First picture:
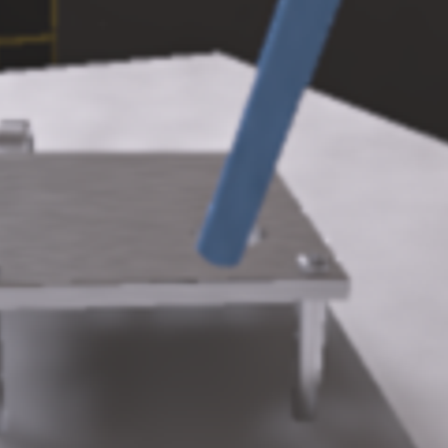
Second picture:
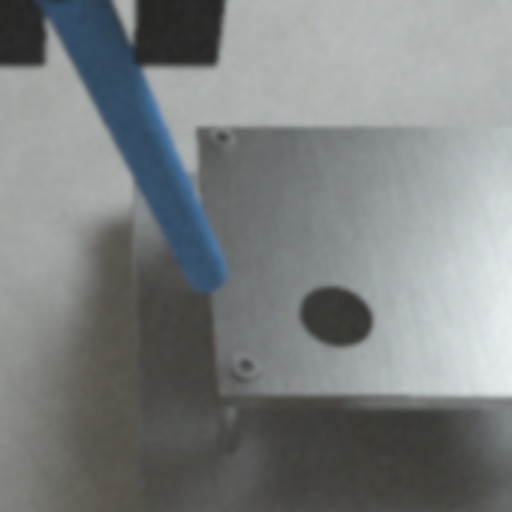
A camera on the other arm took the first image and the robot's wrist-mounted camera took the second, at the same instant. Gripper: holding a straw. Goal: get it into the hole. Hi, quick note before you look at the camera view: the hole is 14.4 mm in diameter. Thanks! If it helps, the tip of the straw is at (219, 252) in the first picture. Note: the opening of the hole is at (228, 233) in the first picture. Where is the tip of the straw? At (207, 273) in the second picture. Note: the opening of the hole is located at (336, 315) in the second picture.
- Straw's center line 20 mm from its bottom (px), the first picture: (254, 153)

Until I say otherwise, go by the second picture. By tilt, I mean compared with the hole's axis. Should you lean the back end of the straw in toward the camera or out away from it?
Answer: away

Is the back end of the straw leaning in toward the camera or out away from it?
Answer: toward
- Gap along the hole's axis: 5.3 mm
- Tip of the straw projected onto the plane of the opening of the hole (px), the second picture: (204, 289)
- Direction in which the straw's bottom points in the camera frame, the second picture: [0.28, 0.40, 0.87]
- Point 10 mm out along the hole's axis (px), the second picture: (346, 286)
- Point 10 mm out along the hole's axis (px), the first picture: (230, 181)

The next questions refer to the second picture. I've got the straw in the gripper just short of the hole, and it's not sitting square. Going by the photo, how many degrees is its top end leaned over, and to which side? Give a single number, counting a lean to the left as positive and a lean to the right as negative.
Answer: 12°

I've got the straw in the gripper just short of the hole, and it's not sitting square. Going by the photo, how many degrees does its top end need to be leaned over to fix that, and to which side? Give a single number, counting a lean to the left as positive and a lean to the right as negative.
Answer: -12°
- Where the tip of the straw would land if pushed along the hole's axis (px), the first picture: (218, 282)
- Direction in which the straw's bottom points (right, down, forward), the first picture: [-0.30, 0.68, 0.67]

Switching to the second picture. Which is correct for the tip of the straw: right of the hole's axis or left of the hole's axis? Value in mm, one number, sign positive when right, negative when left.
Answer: -25.9

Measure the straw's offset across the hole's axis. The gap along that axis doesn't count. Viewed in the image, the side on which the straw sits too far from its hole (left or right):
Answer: Left
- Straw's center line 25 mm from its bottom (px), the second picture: (181, 219)

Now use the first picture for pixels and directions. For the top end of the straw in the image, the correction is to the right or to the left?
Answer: left
